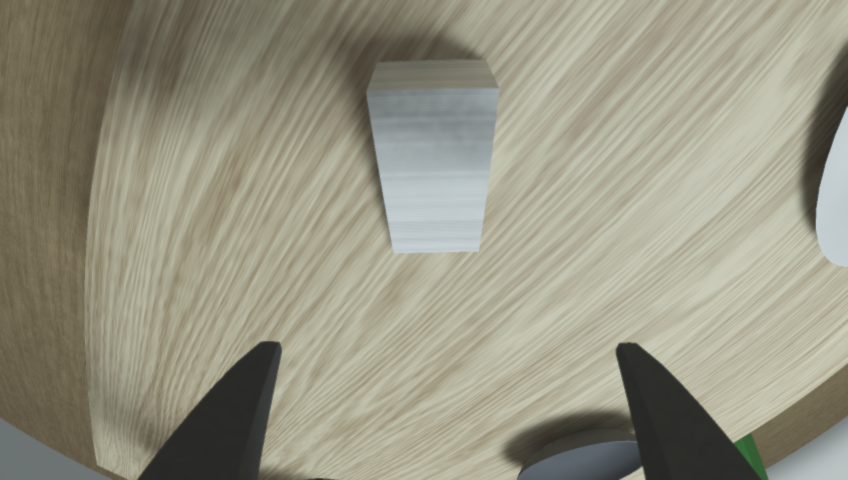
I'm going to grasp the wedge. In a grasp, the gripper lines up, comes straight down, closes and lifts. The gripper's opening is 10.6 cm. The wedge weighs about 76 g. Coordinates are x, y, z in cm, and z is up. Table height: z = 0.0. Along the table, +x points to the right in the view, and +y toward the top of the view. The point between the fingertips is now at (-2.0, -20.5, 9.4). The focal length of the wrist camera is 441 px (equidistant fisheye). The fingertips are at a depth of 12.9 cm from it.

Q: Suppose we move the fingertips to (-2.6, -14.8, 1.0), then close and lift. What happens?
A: It's held firmly, and lifts cleanly.

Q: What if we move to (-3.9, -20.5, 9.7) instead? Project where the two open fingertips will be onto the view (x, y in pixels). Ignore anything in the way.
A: (221, 348) and (561, 357)

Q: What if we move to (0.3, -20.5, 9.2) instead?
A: (352, 343) and (672, 337)

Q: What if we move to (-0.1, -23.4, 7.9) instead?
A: (356, 363) and (626, 358)

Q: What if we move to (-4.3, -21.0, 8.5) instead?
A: (227, 330) and (539, 339)
